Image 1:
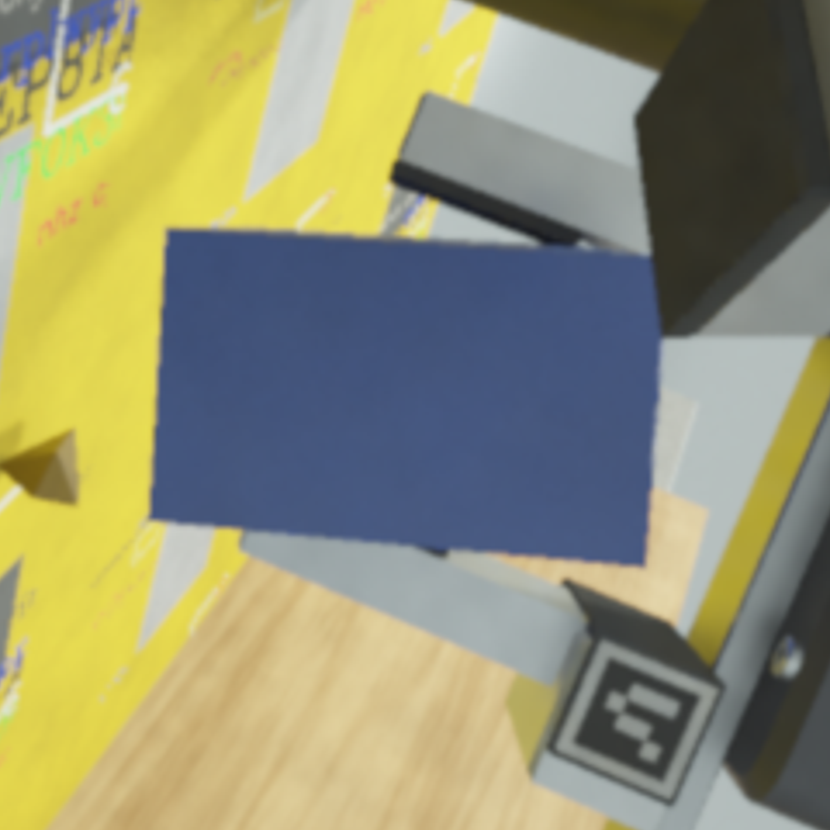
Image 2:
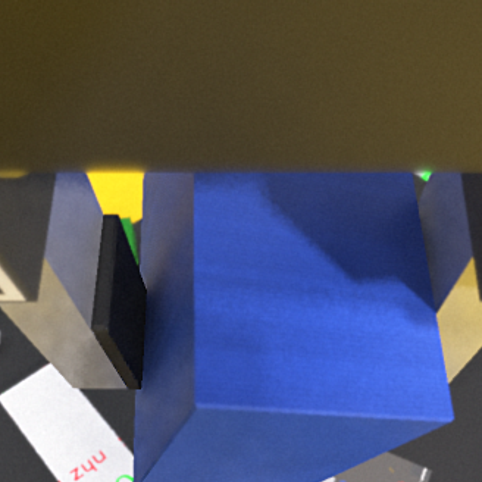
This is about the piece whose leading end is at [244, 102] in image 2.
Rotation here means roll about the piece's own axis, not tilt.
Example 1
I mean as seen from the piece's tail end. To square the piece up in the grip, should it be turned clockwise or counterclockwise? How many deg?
Counterclockwise, 18°

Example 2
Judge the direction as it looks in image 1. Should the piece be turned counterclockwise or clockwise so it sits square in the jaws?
Clockwise

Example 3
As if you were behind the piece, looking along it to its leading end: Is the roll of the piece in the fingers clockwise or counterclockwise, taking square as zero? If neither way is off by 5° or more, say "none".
Clockwise
